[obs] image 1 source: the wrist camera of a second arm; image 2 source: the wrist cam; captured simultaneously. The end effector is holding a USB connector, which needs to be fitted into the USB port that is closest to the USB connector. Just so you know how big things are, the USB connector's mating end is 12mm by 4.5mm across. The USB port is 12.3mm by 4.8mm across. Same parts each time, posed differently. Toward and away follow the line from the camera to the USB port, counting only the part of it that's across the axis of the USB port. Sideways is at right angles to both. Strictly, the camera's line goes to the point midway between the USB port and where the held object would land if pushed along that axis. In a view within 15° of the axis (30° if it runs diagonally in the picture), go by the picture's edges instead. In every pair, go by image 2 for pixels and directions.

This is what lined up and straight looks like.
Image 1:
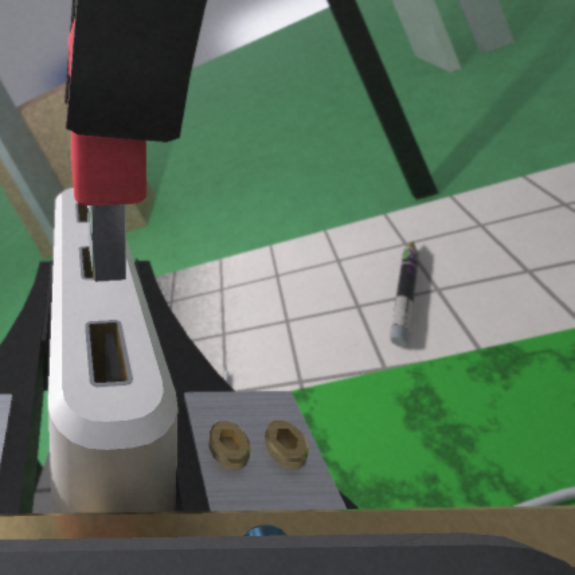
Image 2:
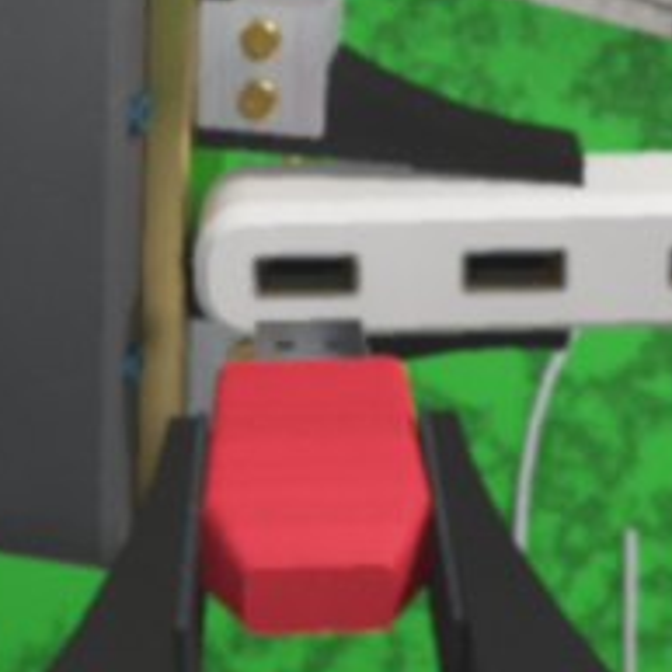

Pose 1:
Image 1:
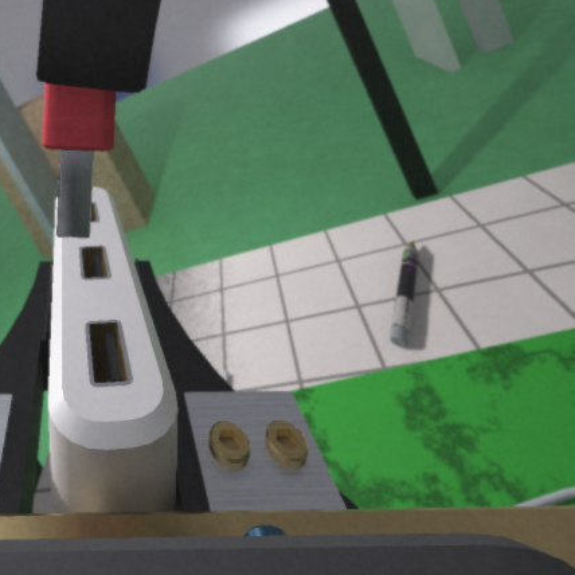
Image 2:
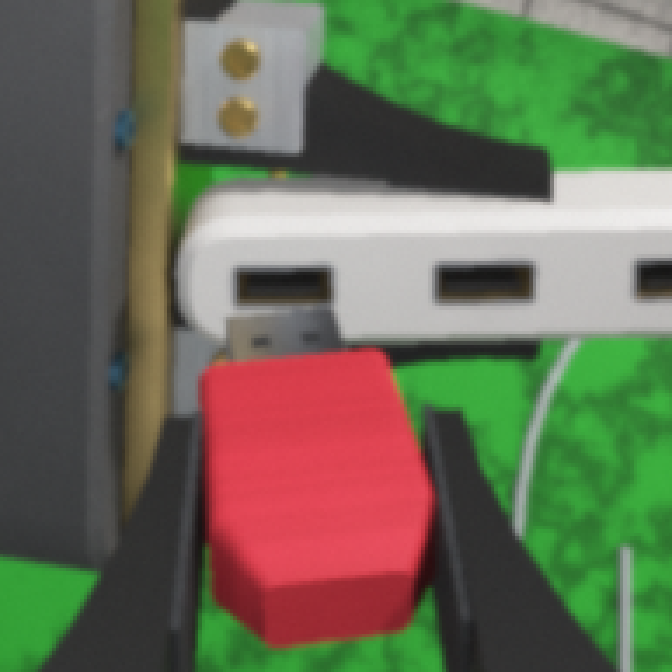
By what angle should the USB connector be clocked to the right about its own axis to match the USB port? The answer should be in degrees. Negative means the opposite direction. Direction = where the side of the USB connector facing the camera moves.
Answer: 0

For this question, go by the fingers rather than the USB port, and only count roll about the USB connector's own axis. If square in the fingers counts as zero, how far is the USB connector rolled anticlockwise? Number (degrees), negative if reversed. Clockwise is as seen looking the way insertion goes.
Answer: 0

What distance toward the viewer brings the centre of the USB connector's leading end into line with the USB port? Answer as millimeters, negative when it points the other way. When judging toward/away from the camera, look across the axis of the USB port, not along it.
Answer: -4.9

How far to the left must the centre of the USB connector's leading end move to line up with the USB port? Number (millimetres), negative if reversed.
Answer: -0.3
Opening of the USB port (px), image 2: [283, 286]
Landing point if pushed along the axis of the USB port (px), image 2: [283, 250]

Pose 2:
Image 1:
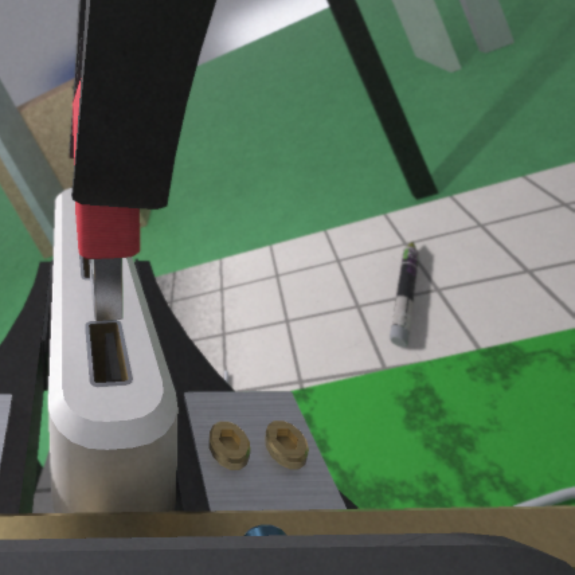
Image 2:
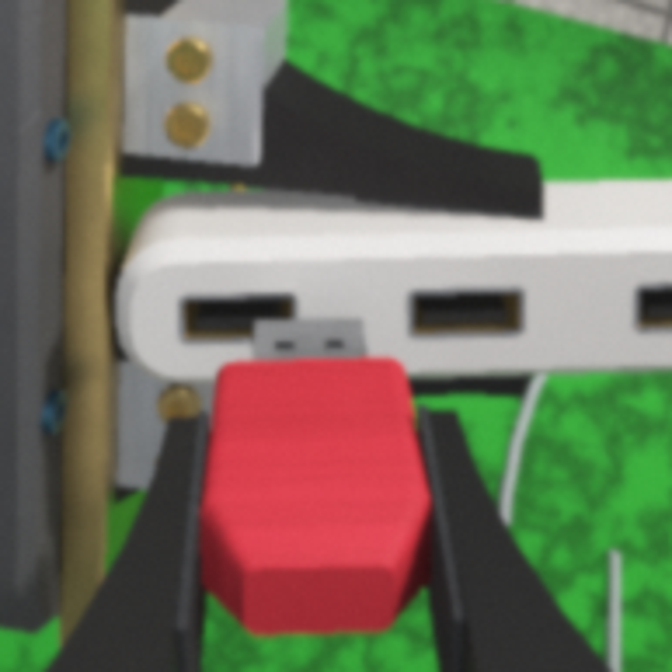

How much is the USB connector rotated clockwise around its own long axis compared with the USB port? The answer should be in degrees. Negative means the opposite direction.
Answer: 0

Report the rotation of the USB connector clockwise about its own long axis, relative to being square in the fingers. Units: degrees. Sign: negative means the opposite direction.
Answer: 0

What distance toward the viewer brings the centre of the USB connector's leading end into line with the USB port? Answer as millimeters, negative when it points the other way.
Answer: 0.3

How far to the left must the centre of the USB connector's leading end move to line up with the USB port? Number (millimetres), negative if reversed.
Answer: 8.0
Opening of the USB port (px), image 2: [238, 318]
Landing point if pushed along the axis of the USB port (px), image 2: [308, 321]

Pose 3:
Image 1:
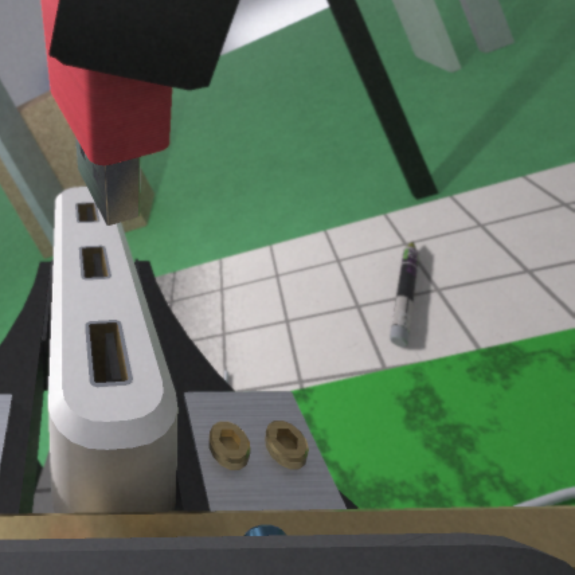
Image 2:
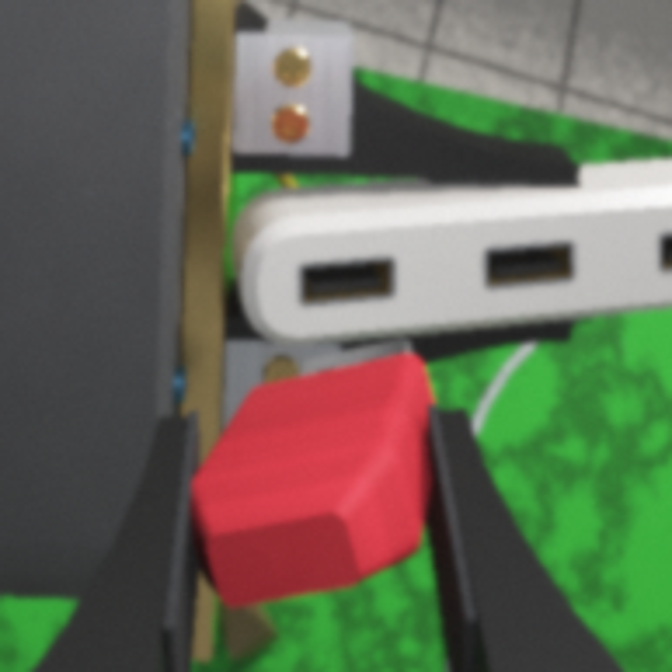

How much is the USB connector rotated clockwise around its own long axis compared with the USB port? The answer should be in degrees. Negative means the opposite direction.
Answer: -15

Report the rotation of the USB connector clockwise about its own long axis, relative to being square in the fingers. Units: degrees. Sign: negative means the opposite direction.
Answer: -15

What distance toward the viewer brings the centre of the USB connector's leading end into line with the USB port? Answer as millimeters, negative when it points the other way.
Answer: -1.9

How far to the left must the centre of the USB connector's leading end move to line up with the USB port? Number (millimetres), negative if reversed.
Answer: -3.5
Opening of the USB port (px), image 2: [347, 281]
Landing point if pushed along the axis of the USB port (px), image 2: [318, 282]

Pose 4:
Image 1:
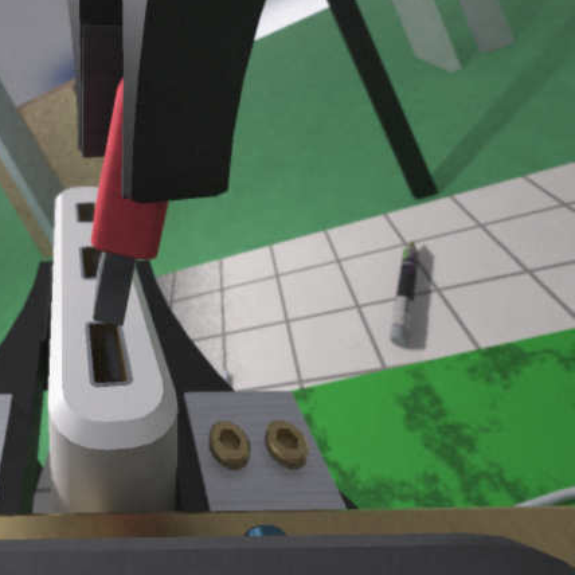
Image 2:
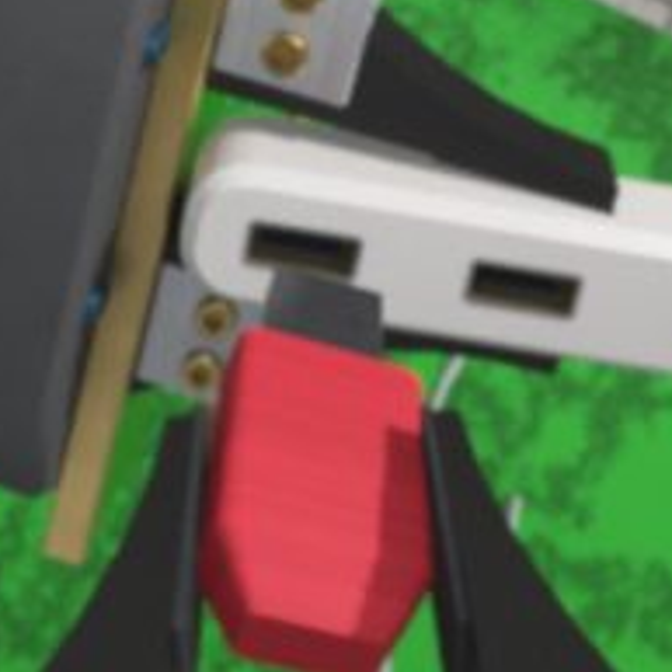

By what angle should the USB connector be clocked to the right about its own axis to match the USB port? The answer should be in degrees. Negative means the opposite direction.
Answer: -8

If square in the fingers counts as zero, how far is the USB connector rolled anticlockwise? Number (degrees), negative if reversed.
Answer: -19

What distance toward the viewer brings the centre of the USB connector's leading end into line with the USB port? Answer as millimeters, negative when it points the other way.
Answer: 1.1

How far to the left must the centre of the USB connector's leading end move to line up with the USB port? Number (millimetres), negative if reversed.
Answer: 2.4
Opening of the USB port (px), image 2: [302, 251]
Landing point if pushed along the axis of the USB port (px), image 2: [323, 260]
